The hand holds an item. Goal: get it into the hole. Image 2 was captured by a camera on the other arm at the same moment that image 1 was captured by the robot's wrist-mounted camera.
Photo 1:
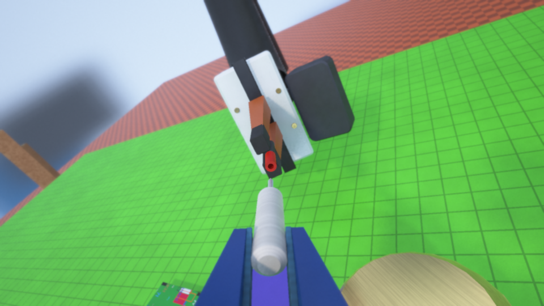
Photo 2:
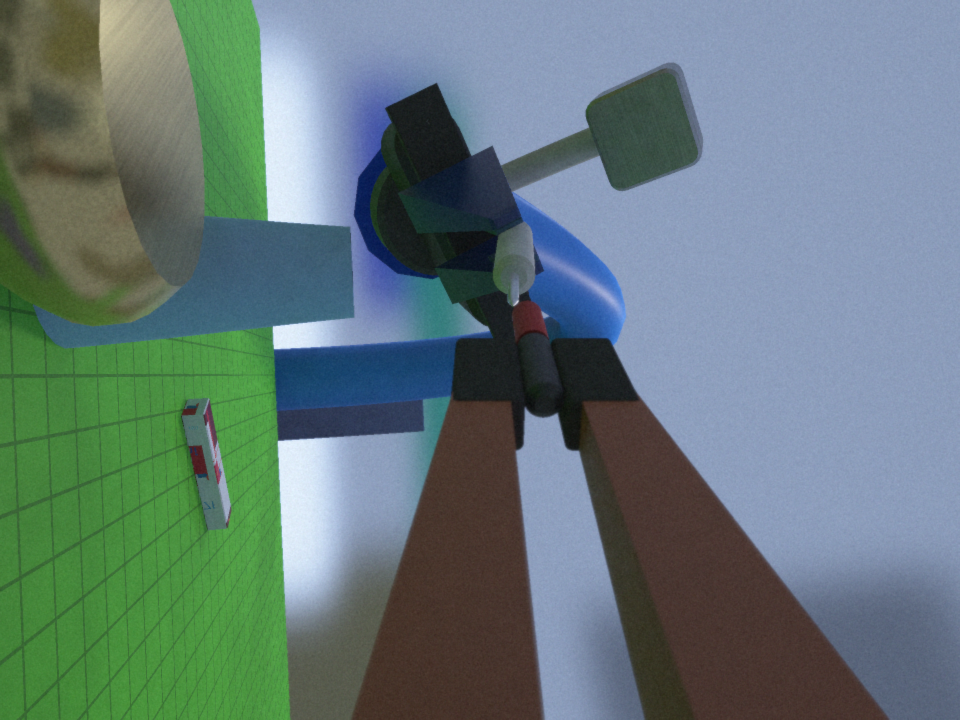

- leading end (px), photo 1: x=270, y=178
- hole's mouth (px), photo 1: x=270, y=166
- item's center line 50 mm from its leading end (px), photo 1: x=269, y=232
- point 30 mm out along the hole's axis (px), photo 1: x=272, y=192
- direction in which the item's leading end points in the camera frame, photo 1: [0.00, -0.29, 0.96]
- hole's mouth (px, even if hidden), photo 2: x=526, y=314
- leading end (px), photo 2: x=512, y=305
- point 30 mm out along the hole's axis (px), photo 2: x=518, y=272
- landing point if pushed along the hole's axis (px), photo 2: x=515, y=321
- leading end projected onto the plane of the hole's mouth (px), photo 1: x=270, y=171
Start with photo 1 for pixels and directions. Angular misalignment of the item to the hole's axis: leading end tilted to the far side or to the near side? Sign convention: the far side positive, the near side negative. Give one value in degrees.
3
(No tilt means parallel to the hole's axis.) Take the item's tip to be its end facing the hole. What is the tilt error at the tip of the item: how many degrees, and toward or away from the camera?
3° away from the camera
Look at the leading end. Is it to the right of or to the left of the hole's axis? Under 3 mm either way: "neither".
neither
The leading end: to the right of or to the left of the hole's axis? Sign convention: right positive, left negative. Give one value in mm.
-0.3
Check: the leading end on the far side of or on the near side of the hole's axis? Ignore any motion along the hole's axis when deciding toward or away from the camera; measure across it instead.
far side
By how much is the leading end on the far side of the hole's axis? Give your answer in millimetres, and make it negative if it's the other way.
2.7
